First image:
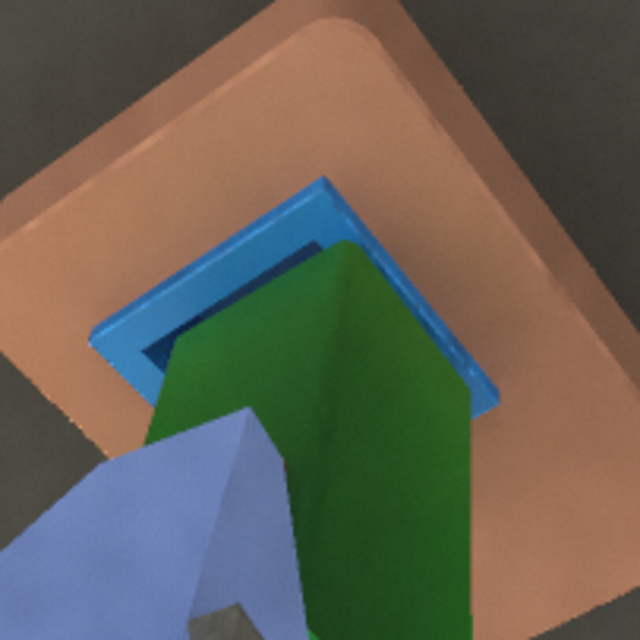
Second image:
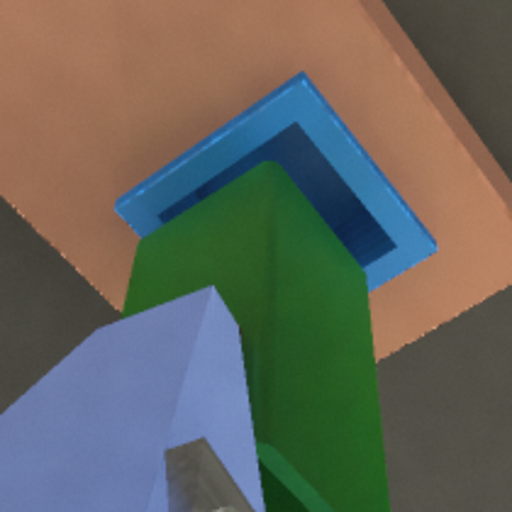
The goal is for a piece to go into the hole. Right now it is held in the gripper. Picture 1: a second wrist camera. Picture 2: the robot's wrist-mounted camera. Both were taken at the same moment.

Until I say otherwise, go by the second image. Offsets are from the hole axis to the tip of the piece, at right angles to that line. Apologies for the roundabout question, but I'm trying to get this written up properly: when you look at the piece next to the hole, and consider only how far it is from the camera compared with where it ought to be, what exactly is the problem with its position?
It's too far from the camera
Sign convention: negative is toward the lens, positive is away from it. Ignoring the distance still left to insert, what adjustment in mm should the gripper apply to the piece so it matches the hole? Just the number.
-4.0
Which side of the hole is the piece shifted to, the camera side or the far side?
The far side, 4.0 mm.
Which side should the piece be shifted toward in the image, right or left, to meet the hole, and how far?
Right, 4.2 mm
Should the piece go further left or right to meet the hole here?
right
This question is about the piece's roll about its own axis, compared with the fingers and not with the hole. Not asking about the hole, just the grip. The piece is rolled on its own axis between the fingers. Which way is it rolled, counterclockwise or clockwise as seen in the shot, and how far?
Counterclockwise, 10°
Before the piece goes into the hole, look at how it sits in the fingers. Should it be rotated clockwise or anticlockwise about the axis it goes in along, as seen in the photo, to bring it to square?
It should be rotated clockwise.
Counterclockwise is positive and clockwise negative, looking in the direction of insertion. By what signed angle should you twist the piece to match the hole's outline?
+2°
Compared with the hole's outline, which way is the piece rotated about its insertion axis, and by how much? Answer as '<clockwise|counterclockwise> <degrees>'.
clockwise 2
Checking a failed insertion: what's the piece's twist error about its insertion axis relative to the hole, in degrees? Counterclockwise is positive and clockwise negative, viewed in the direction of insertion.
-2°
